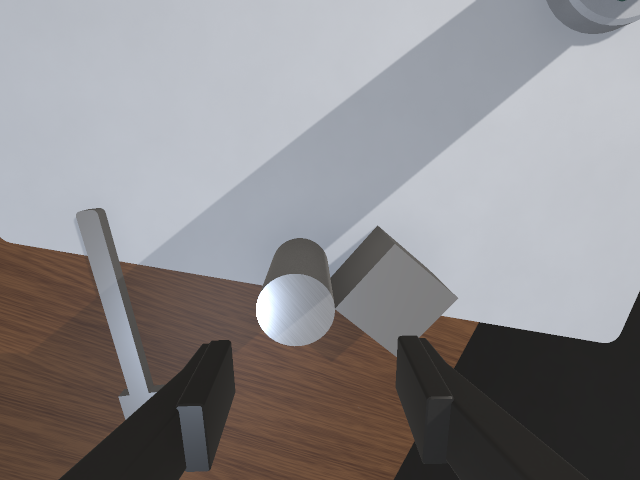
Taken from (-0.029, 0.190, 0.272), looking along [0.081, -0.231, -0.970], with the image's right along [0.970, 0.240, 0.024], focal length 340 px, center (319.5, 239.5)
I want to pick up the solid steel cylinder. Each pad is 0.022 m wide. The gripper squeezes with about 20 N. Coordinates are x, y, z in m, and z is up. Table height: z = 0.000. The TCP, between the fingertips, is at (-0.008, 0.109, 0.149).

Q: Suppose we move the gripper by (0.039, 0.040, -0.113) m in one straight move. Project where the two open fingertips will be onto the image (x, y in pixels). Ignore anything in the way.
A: (332, 233) and (425, 232)

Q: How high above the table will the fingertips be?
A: 0.036 m

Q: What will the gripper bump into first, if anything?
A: The solid steel cylinder
